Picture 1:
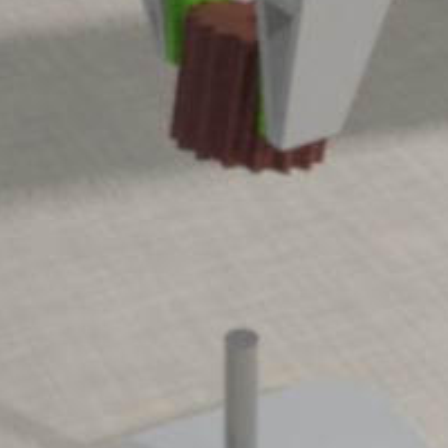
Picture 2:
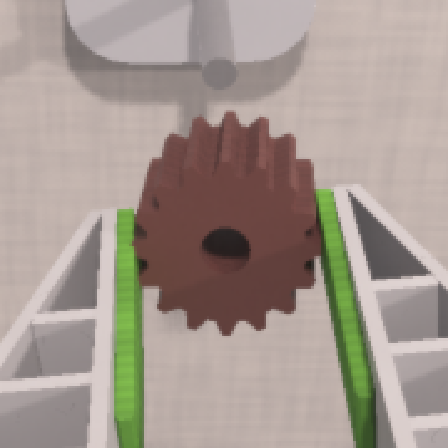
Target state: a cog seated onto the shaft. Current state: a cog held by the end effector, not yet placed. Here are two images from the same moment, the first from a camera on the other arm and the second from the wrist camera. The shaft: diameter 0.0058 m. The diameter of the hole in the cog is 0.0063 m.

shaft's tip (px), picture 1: [241, 338]
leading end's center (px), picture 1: [247, 145]
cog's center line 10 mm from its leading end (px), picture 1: [256, 82]
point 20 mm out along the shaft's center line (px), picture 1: [242, 235]
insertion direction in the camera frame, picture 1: [0.01, 0.77, 0.64]
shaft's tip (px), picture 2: [219, 73]
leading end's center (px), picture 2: [231, 193]
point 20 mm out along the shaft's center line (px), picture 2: [226, 139]
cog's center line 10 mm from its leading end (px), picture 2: [228, 221]
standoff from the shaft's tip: 36 mm
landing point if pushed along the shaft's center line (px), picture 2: [217, 68]
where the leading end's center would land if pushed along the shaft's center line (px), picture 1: [245, 336]
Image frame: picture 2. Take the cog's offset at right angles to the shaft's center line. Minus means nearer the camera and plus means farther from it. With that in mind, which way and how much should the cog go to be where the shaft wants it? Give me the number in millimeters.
+1 mm
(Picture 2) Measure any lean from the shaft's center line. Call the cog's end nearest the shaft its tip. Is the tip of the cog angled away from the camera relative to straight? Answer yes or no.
yes
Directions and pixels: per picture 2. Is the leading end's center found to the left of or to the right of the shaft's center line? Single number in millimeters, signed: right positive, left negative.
0
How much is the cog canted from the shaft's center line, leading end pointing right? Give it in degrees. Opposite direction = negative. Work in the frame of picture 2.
4
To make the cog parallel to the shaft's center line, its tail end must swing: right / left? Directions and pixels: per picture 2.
right
